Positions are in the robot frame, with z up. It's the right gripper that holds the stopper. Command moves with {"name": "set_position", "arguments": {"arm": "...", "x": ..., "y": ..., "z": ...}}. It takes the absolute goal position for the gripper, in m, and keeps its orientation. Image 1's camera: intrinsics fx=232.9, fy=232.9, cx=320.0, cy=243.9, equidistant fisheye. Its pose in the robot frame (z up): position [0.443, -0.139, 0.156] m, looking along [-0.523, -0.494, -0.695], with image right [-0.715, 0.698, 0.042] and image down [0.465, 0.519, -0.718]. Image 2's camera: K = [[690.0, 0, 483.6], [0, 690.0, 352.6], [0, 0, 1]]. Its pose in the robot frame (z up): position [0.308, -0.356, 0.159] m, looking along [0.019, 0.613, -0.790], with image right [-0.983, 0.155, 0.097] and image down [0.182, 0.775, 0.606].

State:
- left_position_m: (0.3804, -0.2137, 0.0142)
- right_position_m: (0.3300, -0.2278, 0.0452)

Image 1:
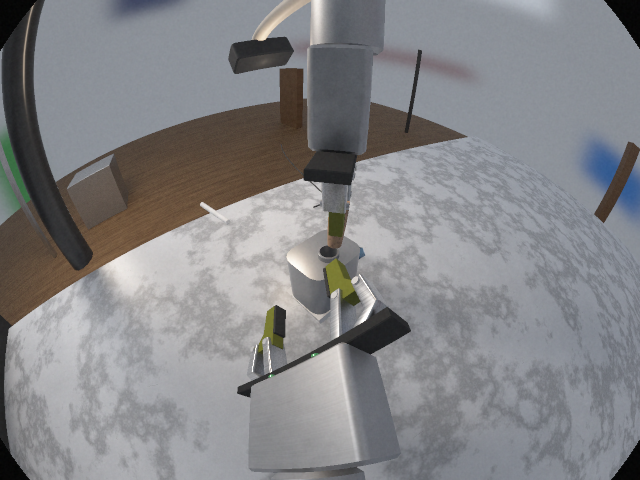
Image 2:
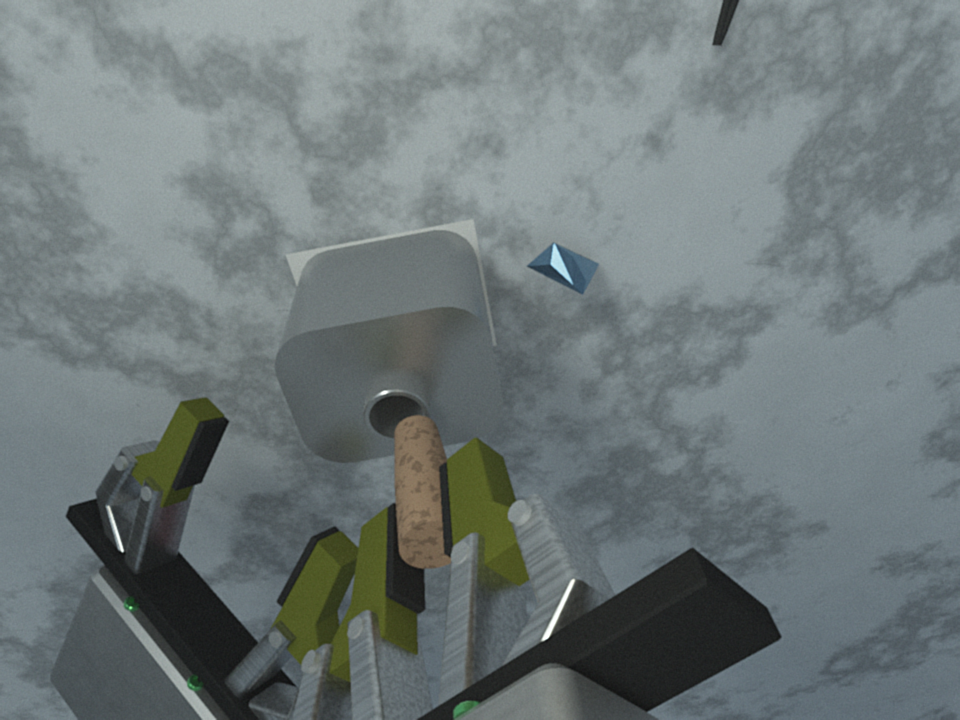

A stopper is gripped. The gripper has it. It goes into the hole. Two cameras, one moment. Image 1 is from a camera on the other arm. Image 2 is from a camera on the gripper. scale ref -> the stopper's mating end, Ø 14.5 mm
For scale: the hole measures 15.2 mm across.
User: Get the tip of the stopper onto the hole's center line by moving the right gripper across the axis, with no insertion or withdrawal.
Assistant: {"name": "set_position", "arguments": {"arm": "right", "x": 0.3351, "y": -0.2296, "z": 0.0451}}
